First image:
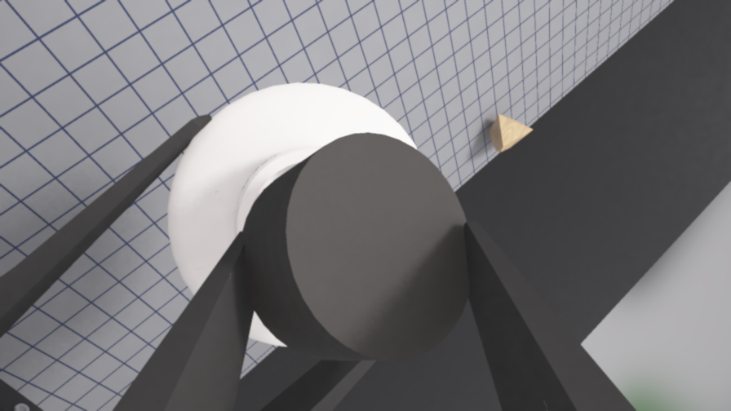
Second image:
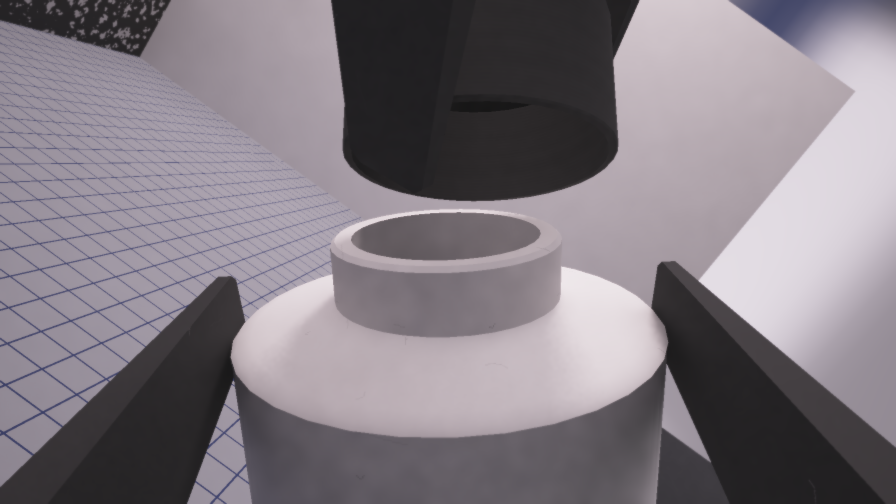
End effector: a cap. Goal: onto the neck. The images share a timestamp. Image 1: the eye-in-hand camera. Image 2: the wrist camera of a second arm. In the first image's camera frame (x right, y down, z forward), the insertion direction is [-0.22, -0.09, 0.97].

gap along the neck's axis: 13 mm
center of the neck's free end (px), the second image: [445, 232]
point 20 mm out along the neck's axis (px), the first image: [327, 237]
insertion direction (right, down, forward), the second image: [0.03, 0.96, 0.28]
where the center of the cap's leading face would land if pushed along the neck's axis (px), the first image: [324, 248]
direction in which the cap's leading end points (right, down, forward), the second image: [-0.01, 0.97, -0.23]

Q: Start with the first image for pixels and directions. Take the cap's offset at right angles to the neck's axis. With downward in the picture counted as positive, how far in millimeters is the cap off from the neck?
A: +6 mm

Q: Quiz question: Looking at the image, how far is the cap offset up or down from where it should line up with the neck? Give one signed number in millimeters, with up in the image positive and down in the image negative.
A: -6 mm
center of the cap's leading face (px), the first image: [332, 258]
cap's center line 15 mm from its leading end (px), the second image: [478, 79]
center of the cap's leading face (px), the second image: [478, 160]
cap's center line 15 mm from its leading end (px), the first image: [369, 247]

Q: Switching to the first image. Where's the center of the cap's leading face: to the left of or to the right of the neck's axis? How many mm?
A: right, 2 mm

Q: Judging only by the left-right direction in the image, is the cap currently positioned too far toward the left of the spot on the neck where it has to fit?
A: No
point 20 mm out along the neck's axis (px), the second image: [441, 118]
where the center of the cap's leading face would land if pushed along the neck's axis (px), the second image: [480, 235]
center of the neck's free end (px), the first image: [316, 225]

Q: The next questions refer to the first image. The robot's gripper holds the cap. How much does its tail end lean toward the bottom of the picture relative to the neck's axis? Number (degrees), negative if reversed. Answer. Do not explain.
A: -18.3

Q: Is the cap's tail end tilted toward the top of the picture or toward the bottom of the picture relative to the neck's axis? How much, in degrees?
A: up, 18.3°

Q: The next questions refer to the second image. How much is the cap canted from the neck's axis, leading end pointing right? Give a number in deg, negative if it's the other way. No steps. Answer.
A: -1.4
